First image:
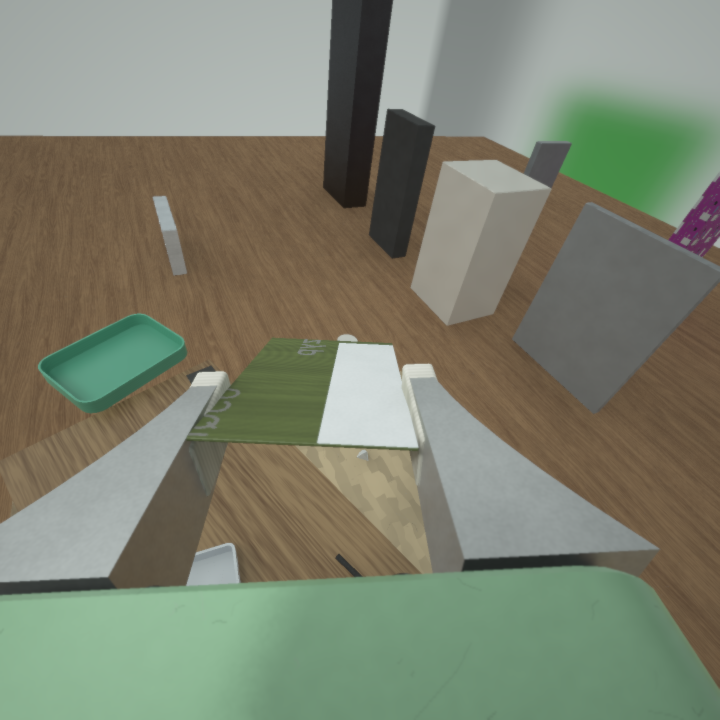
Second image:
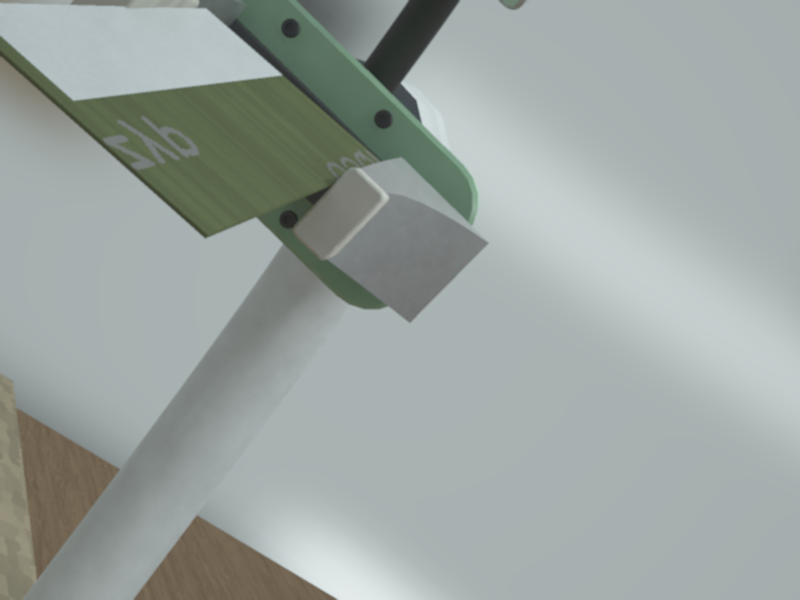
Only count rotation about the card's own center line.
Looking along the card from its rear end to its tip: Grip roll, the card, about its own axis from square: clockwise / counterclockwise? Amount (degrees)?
4 degrees clockwise
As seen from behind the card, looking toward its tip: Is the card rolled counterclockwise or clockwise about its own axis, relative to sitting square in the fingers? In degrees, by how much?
4 degrees clockwise
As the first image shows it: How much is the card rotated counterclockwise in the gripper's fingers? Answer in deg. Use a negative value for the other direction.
-4
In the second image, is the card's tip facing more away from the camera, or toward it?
toward
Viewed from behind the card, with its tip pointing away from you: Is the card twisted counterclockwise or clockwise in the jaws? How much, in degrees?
4 degrees clockwise
